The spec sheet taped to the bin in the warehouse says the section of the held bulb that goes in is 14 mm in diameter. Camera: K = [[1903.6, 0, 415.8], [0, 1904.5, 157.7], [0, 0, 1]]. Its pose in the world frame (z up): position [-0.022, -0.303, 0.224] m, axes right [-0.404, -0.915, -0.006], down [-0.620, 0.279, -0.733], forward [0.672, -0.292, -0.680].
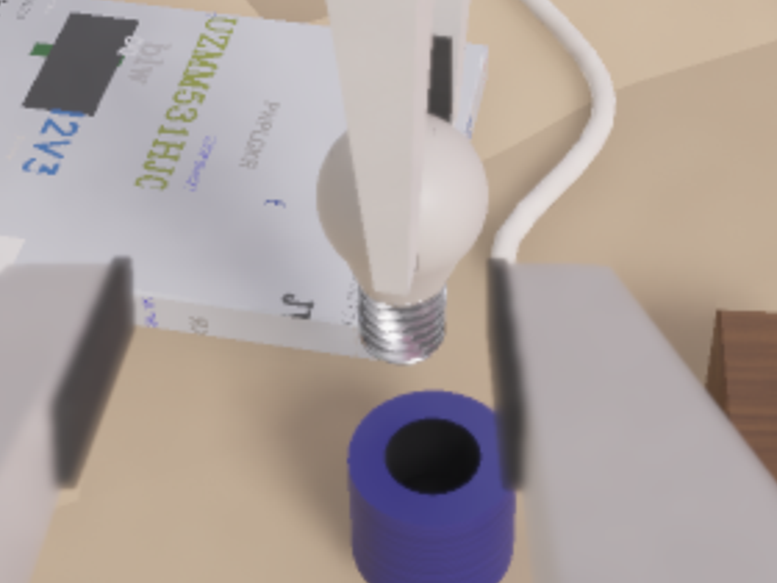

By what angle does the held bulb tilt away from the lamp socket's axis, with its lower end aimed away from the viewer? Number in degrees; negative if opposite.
-1
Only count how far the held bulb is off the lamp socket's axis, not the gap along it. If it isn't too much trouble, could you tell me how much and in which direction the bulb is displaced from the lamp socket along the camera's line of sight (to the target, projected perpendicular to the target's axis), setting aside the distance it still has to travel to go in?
15 mm away from the camera
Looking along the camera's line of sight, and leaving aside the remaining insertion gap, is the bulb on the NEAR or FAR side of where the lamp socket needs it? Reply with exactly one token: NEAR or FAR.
FAR
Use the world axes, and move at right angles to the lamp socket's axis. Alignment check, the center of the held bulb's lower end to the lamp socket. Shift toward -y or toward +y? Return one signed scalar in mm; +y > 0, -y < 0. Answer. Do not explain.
+2
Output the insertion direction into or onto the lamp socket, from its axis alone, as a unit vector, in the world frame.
[0.00, 0.00, -1.00]
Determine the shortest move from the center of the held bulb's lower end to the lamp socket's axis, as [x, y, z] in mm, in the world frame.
[-15.6, 1.7, 0.0]
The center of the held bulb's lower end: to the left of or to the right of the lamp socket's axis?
Left
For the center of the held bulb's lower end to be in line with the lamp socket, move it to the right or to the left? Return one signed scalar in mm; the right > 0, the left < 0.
+5
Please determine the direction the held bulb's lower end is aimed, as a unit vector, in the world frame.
[-0.01, 0.02, -1.00]
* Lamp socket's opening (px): [432, 455]
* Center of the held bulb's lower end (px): [401, 333]
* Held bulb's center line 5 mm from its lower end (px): [401, 312]
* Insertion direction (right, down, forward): [0.01, 0.73, 0.68]
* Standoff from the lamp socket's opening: 11 mm
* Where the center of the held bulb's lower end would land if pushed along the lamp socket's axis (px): [402, 381]
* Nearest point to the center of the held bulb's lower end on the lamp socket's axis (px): [432, 408]
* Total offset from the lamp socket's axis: 16 mm
